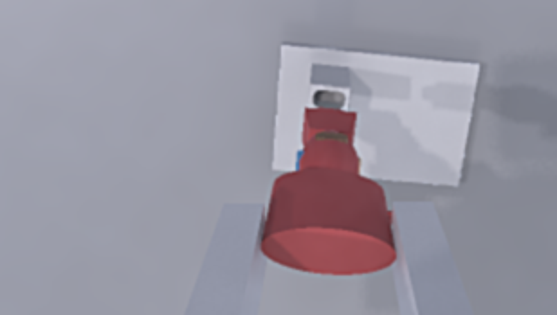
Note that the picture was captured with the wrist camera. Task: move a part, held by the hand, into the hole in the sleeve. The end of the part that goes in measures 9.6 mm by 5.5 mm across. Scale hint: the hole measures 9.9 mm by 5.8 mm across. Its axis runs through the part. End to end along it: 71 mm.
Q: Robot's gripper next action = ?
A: It's lined up and straight, so slide it straight in.

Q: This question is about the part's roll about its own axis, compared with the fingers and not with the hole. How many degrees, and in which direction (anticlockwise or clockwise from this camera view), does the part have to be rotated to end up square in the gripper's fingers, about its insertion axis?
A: 6°, anticlockwise

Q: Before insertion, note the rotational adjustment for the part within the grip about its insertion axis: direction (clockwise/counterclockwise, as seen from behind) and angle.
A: Counterclockwise, 6°

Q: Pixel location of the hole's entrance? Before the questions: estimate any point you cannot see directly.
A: (329, 99)

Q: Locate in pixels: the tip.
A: (329, 117)

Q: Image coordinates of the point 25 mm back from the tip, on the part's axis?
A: (329, 150)

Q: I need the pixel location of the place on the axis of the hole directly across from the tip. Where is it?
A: (329, 117)

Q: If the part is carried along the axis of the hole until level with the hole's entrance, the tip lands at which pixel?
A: (329, 99)

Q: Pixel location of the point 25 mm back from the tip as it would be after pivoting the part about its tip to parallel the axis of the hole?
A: (329, 149)
